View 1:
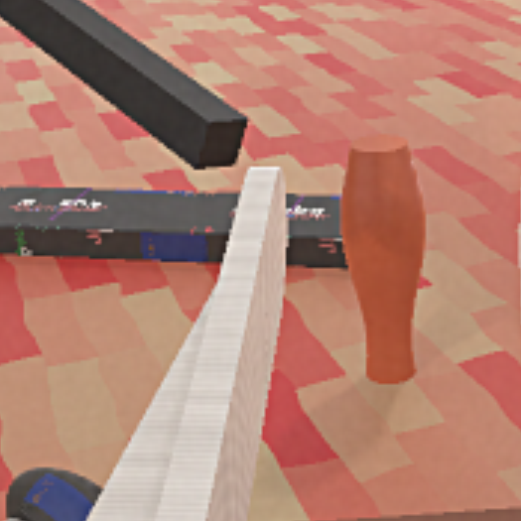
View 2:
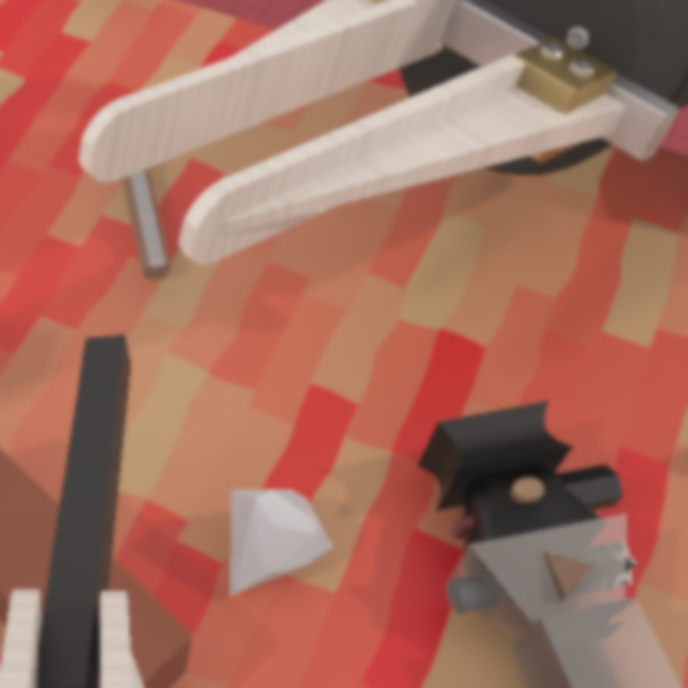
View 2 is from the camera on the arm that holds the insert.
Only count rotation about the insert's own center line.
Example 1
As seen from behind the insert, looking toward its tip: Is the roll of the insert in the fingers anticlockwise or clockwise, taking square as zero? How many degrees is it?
Anticlockwise, 11 degrees
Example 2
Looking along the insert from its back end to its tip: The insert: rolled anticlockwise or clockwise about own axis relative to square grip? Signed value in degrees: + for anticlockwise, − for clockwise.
11
